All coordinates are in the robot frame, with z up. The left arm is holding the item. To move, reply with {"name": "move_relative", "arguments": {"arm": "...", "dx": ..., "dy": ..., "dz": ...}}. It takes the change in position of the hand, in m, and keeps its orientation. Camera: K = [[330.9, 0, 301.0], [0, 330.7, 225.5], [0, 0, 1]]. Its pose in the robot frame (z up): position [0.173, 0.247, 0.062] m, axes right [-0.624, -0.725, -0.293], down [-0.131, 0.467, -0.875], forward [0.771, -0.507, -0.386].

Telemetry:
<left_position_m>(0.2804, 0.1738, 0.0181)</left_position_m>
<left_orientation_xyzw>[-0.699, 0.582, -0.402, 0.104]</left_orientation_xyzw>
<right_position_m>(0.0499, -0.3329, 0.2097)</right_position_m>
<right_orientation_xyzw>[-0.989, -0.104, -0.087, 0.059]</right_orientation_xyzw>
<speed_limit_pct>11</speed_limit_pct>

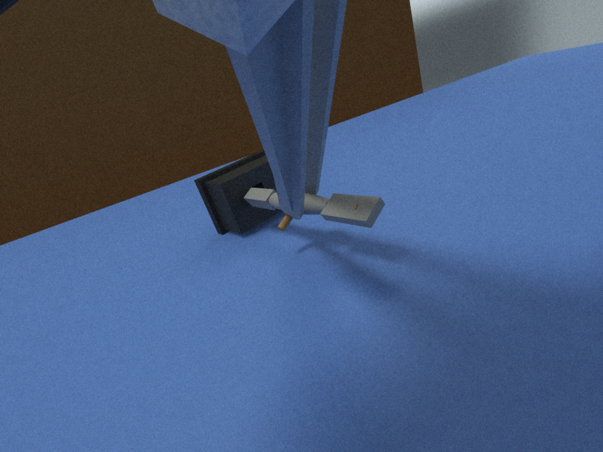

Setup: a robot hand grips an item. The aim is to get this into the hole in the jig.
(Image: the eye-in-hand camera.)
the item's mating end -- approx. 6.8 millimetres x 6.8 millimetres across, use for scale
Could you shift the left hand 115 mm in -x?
{"name": "move_relative", "arguments": {"arm": "left", "dx": -0.1150, "dy": 0.0000, "dz": 0.0000}}
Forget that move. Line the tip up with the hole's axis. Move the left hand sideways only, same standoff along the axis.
{"name": "move_relative", "arguments": {"arm": "left", "dx": 0.0000, "dy": -0.0067, "dz": 0.0002}}
